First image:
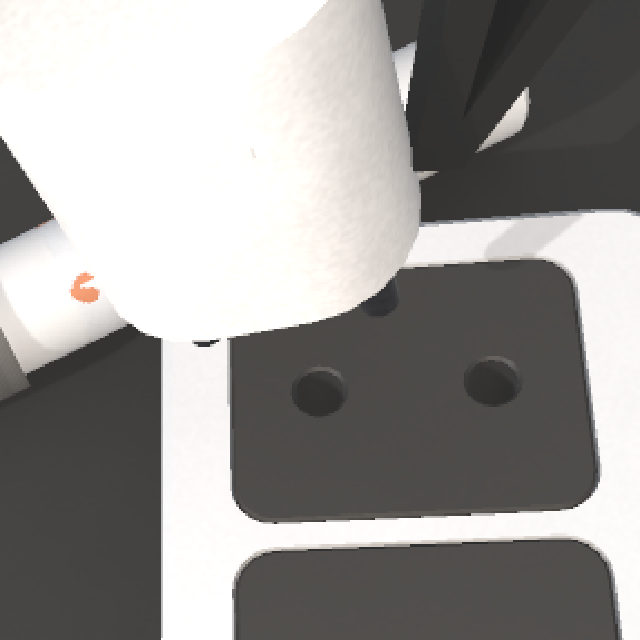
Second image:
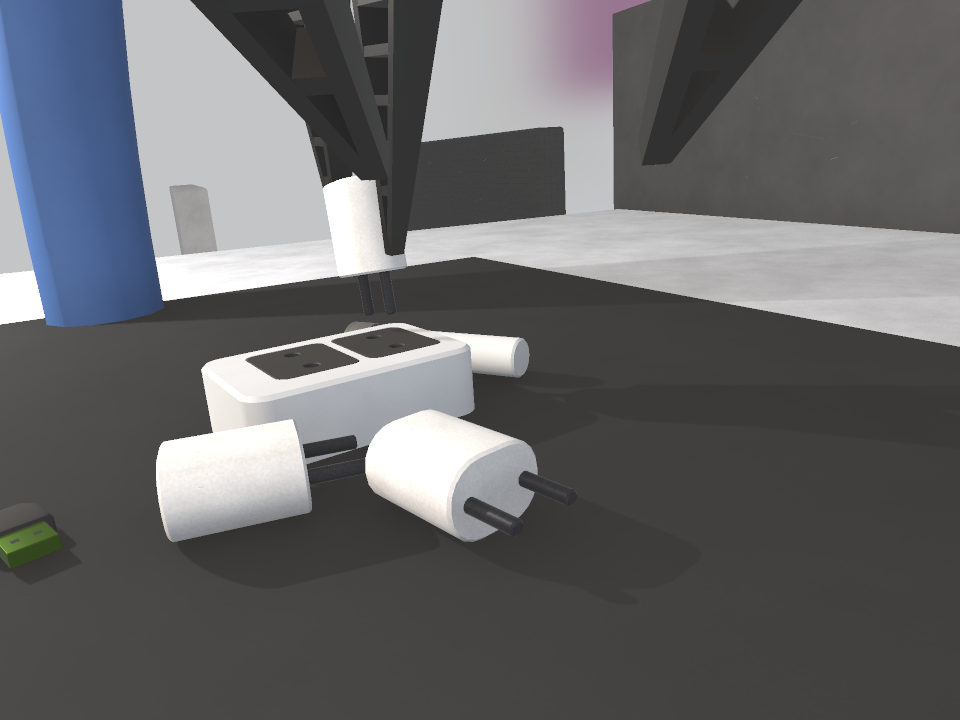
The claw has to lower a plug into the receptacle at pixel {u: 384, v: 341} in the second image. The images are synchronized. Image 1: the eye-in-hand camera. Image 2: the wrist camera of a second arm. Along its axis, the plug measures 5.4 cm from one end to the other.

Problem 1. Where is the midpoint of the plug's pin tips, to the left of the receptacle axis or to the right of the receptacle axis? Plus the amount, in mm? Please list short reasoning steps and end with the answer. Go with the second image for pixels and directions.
Tip at [380, 314], receptacle at [384, 341]
Gap along the axis ≈ 8.0 mm
Pushed straight in, it lands at [382, 333]
Its miss has a component of 1.9 px to the left
Scale that way ≈ 2.51 px/mm
Offset = 1.9 / 2.51 = 0.8 mm
So: 0.8 mm left

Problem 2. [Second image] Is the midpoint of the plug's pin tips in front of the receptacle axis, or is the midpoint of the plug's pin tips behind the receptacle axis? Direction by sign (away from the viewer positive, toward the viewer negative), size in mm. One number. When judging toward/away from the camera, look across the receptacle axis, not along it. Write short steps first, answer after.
The second image: tip at [380, 314], receptacle at [384, 341]
The first image: tip at [292, 316], receptacle at [405, 386]
Let g be the gap along the axis, d the offset away from the second image's camera, and s the offset to the right in the second image
s ≈ -0.8 mm
In the second image it looks 11.0 mm out along the axis: 0.97 g + 0.25 d = 11.0
In the first image it looks -12.6 mm across the axis (right is positive): -0.95 d + 0.32 s = -12.6
Solving: g = 8.0 mm, d = 13.0 mm
So: 13.0

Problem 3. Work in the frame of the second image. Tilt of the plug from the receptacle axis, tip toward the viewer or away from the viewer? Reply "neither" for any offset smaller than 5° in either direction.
toward
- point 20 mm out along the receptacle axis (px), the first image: [413, 292]
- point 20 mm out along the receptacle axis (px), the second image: [379, 291]
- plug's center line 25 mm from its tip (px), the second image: [369, 253]
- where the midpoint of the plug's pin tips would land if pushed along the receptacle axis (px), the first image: [295, 352]
